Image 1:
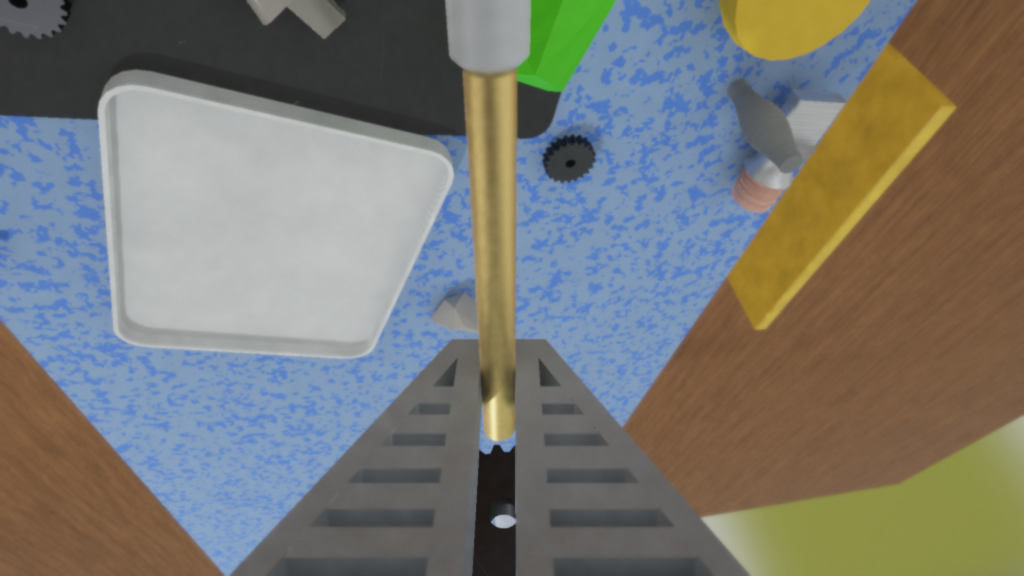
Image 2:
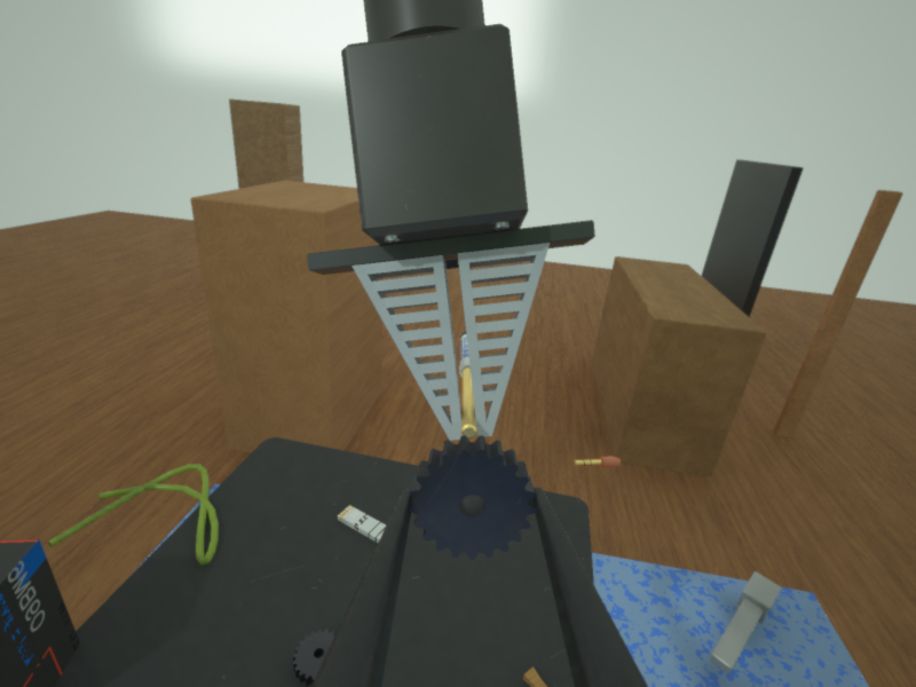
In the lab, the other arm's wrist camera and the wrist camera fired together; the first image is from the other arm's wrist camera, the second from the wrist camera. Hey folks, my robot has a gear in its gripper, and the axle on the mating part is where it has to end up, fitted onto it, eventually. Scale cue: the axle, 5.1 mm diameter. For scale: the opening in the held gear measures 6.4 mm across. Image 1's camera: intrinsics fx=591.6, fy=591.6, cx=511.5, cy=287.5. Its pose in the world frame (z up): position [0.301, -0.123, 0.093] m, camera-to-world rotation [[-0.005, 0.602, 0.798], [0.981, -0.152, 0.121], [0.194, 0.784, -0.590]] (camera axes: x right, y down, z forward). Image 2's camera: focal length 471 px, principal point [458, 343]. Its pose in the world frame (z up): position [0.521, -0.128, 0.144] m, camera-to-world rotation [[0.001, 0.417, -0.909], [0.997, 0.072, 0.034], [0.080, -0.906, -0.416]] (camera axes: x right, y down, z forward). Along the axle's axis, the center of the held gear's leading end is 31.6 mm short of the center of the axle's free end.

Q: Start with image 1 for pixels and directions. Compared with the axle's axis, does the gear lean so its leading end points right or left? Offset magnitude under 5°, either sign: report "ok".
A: ok
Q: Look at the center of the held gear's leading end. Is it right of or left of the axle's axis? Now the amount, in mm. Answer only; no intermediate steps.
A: 0 mm
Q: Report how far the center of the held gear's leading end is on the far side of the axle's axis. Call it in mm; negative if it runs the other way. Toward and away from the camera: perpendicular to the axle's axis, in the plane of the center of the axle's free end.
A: +1
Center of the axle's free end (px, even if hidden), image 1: [499, 429]
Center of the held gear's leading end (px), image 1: [503, 512]
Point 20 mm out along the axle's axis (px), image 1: [500, 490]
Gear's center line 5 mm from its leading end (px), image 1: [503, 523]
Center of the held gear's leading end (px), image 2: [472, 489]
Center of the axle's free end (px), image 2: [469, 432]
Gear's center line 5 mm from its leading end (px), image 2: [472, 500]
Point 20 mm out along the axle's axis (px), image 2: [469, 462]
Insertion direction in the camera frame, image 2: [0.01, -0.26, 0.97]
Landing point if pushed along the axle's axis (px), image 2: [470, 435]
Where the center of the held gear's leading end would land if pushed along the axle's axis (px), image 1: [501, 423]
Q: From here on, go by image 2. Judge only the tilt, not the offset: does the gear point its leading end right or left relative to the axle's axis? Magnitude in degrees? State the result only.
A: Right, 0.2°
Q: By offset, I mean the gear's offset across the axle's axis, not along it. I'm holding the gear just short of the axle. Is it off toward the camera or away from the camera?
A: It's off away from the camera.
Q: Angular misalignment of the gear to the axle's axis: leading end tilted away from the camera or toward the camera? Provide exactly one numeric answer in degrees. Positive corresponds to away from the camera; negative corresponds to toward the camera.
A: 0.0
